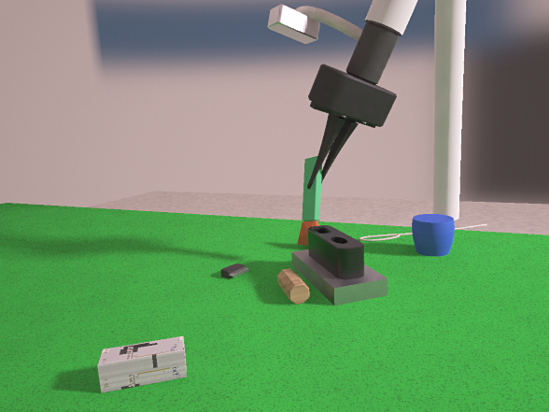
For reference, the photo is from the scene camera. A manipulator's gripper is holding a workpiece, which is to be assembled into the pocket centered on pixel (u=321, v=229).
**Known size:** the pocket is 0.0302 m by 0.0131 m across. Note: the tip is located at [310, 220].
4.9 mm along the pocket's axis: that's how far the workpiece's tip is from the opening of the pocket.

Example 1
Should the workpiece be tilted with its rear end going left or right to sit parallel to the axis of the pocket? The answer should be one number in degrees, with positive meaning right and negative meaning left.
-5
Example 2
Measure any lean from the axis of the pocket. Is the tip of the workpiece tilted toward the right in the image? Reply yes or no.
no
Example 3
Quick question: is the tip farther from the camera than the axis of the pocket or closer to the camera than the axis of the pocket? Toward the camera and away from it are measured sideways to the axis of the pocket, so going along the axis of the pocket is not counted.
farther
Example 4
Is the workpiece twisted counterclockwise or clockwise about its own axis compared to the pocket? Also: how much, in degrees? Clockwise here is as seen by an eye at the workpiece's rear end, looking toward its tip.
counterclockwise, 17°
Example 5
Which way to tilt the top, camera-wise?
Toward the camera.
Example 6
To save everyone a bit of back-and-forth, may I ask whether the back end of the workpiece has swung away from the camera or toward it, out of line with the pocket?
Away
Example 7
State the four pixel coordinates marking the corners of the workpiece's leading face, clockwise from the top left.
[301, 220], [314, 220], [319, 220], [307, 221]
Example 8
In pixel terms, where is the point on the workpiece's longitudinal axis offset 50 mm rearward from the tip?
[312, 183]
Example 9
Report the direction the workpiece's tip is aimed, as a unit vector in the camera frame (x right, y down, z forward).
[-0.05, 0.99, -0.14]
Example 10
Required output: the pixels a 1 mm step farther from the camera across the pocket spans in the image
0.2
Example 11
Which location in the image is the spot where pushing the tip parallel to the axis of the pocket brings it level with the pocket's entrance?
[310, 224]
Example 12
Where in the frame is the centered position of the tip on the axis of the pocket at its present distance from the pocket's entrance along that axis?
[321, 226]
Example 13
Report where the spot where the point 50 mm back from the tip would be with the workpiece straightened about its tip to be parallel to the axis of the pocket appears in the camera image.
[309, 183]
